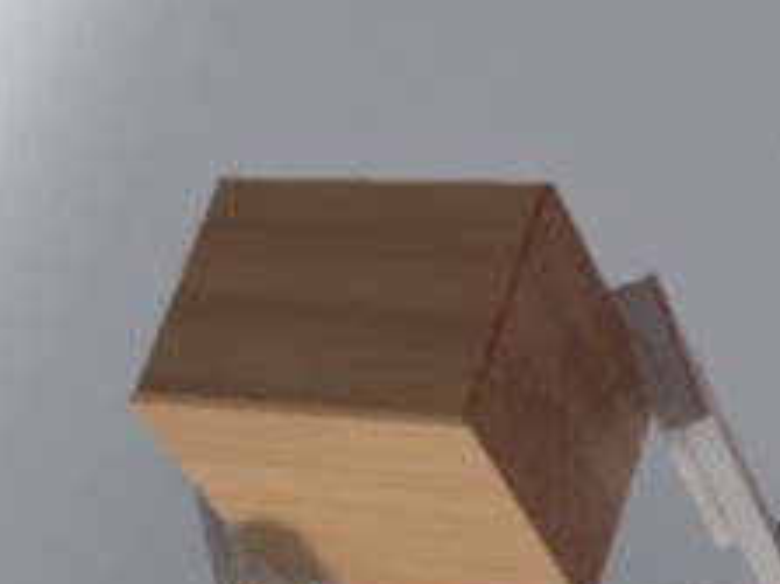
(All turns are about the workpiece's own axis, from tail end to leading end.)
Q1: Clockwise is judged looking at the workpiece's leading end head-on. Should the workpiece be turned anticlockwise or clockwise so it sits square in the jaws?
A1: Anticlockwise

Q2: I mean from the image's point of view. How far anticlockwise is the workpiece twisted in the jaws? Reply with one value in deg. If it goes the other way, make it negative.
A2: -32.0
